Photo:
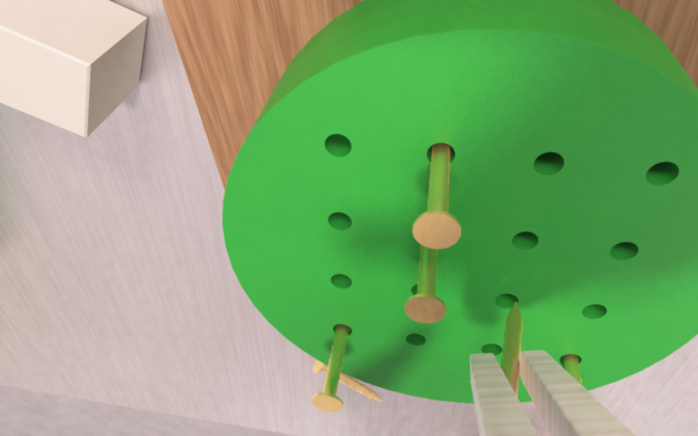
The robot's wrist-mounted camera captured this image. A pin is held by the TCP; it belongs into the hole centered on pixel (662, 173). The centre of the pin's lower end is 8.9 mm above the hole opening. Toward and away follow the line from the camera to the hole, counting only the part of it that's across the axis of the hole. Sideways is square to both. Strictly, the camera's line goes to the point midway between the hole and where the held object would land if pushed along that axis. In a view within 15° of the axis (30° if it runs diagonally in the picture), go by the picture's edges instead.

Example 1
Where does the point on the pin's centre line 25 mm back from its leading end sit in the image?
[509, 377]

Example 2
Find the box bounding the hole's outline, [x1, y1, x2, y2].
[645, 161, 679, 185]

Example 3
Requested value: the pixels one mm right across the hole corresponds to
4.9

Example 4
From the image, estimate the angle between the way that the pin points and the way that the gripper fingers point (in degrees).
34°

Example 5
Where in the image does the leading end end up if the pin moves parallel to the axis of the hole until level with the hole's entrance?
[513, 279]

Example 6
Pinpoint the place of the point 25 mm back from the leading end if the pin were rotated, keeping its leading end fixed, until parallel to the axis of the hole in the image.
[523, 380]

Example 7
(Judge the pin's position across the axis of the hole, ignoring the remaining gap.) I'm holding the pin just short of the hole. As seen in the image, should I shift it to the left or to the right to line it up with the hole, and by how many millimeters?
To the right, 41.0 mm

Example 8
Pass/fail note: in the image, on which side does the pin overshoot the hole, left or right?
Left

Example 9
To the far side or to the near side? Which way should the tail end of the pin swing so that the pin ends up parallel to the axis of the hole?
Far side

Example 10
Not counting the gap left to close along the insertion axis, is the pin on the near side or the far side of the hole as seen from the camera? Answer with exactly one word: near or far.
far

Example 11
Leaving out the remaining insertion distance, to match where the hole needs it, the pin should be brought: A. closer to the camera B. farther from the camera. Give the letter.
A

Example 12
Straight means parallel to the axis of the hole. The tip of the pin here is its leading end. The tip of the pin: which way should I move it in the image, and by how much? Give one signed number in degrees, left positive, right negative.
7°
